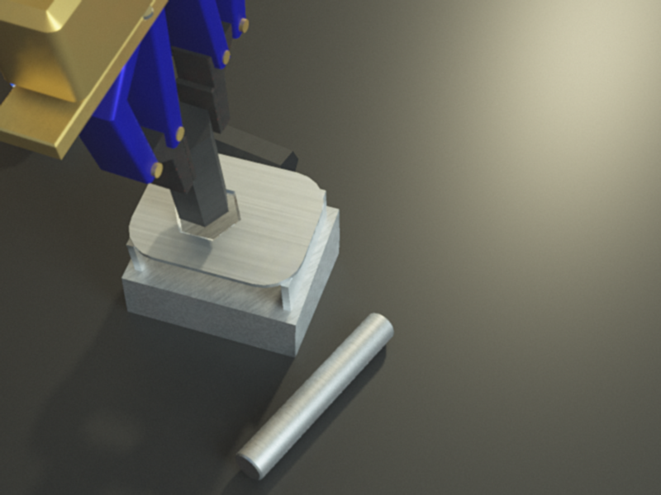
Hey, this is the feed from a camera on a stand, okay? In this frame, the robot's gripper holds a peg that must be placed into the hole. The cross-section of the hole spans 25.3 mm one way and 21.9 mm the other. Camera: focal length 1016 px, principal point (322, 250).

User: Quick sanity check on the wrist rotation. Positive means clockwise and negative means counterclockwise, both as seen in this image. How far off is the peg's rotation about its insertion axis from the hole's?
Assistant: 4.4°

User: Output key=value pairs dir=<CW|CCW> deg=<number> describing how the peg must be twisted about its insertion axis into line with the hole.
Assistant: dir=CCW deg=4.4

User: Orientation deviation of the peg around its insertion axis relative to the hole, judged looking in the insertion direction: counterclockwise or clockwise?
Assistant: clockwise

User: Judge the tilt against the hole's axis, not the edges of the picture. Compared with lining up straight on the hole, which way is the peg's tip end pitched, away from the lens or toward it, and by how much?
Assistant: Away from the lens, 3.5°

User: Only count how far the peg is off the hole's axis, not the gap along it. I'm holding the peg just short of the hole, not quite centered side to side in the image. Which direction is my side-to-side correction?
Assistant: Rightward.
